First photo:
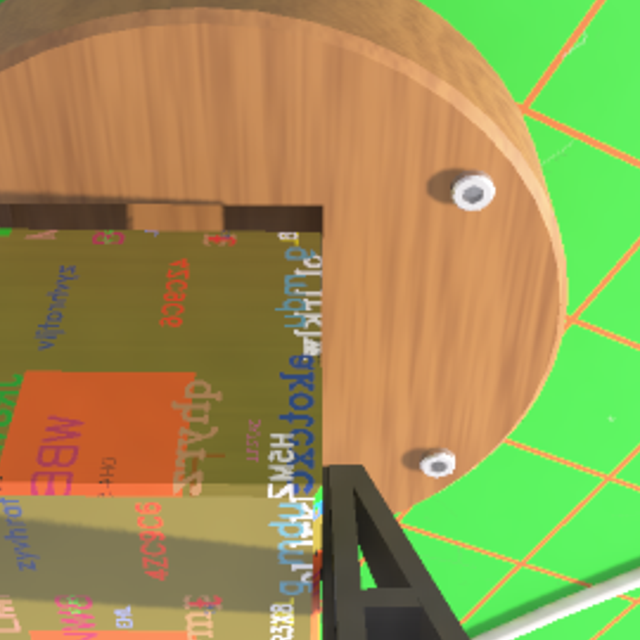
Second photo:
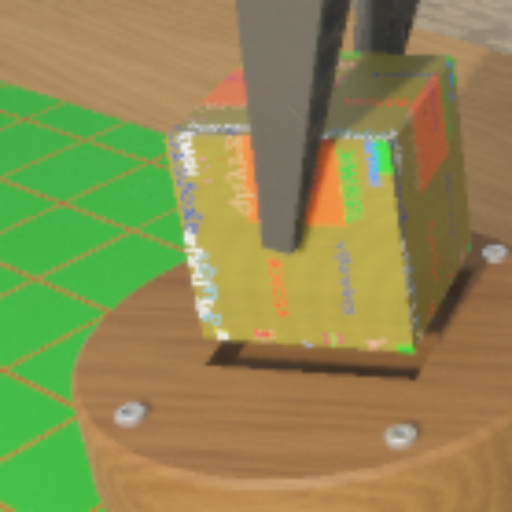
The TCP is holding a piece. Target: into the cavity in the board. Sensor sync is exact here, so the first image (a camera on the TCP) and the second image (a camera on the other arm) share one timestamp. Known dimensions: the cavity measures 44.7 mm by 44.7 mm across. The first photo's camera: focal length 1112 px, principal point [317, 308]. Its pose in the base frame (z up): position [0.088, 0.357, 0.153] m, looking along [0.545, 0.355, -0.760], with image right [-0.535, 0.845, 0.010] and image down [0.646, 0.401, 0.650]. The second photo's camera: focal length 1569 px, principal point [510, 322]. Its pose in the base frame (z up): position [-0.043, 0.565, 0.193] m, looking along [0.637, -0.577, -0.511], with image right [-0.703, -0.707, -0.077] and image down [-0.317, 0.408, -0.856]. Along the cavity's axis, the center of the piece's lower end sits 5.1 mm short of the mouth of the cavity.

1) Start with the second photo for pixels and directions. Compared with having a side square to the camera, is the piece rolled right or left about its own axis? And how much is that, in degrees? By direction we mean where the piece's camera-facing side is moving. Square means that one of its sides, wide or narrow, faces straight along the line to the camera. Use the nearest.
23° left
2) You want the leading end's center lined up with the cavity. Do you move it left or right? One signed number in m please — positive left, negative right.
+0.0004
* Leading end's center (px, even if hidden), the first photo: [166, 349]
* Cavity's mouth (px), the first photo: [170, 327]
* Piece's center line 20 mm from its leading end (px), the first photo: [151, 451]
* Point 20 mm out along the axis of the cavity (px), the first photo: [157, 425]
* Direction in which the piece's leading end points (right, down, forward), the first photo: [0.00, -0.65, 0.76]
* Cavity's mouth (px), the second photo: [345, 315]
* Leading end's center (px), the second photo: [343, 294]
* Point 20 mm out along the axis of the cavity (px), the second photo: [332, 231]
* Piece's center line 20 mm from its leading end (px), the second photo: [331, 208]
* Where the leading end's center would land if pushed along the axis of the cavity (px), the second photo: [347, 315]
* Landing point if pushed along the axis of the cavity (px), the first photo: [170, 325]
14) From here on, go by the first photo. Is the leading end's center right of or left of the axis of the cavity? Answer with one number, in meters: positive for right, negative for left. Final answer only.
-0.0001
